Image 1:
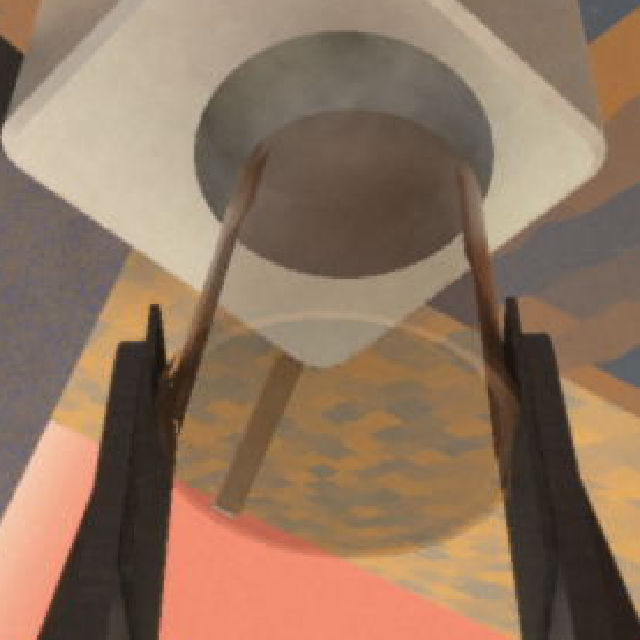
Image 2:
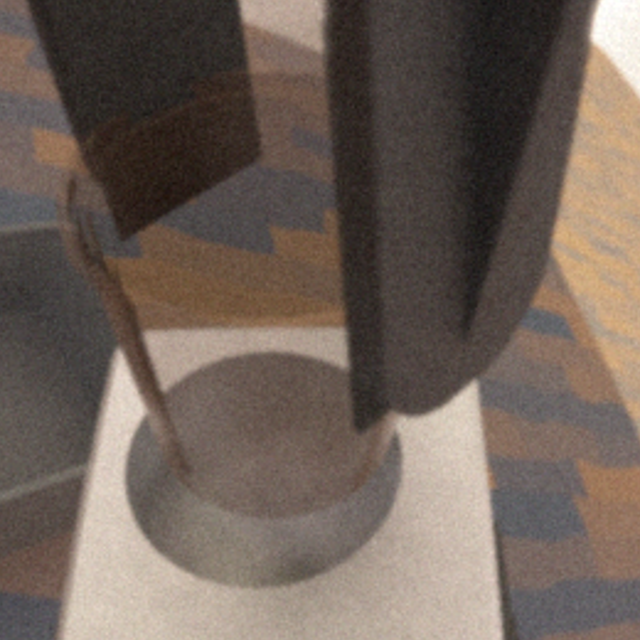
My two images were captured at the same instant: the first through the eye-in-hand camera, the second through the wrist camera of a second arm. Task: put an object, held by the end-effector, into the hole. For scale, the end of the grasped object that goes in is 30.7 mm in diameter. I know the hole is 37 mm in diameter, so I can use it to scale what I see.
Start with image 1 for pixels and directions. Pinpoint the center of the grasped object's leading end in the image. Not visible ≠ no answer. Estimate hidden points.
[357, 210]
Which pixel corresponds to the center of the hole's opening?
[343, 163]
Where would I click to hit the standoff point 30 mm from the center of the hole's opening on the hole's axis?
[340, 325]
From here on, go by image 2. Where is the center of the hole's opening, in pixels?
[261, 458]
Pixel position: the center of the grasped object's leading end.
[274, 414]
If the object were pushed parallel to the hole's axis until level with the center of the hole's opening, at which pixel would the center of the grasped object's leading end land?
[277, 432]
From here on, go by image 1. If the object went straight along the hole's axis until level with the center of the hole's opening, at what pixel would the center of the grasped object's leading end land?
[357, 190]
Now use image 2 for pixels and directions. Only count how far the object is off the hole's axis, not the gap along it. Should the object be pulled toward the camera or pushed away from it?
pulled
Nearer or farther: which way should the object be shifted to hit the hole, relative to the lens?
Nearer
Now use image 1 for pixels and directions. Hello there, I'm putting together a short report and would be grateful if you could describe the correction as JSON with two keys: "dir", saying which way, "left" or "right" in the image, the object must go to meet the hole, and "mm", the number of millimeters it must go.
{"dir": "left", "mm": 1.7}
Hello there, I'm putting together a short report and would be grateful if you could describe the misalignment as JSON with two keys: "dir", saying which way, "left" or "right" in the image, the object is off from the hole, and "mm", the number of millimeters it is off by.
{"dir": "right", "mm": 1.7}
